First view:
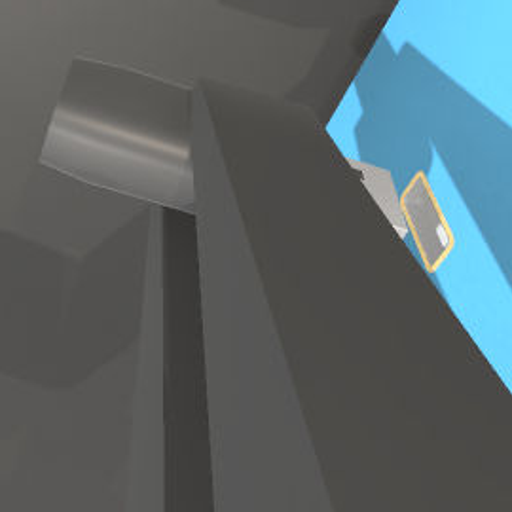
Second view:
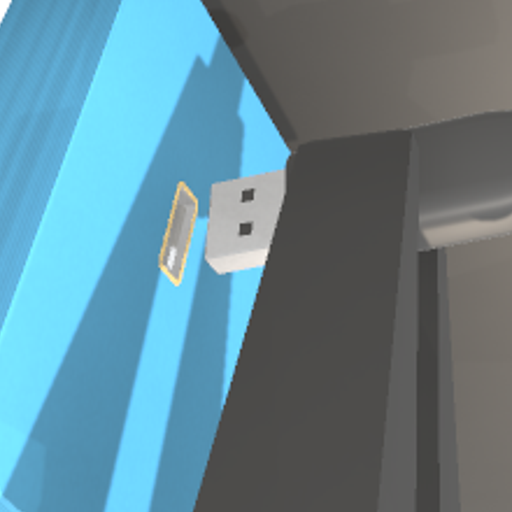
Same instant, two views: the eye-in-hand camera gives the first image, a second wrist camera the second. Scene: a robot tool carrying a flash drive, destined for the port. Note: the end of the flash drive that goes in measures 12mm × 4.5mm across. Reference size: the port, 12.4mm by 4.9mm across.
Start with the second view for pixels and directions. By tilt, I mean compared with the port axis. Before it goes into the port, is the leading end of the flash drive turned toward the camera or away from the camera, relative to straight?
toward

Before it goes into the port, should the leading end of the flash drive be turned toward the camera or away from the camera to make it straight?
away

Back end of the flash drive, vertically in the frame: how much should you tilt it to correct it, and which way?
5°, down

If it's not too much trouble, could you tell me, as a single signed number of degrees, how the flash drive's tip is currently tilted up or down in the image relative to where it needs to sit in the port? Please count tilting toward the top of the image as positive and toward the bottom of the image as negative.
-5°

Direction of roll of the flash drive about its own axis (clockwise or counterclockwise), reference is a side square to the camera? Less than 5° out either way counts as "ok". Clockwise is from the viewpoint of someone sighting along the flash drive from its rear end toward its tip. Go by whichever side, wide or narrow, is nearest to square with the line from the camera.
Clockwise
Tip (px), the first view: [391, 211]
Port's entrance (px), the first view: [425, 219]
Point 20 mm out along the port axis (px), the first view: [289, 187]
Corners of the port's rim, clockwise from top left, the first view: [420, 175], [451, 242], [431, 268], [402, 199]
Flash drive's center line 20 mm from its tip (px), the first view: [250, 167]
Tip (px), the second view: [214, 228]
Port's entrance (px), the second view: [179, 232]
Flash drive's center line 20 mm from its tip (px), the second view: [354, 200]
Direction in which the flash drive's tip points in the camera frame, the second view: [-0.96, 0.21, 0.16]
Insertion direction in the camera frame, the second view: [-0.96, 0.13, 0.23]
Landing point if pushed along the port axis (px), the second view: [179, 232]
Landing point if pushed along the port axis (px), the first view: [425, 219]

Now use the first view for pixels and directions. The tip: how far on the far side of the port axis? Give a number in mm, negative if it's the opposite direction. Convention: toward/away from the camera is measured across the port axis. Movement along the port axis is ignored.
0.0

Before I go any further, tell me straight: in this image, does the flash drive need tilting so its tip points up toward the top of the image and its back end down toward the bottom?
Yes

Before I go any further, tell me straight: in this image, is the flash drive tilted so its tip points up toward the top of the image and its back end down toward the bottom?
No
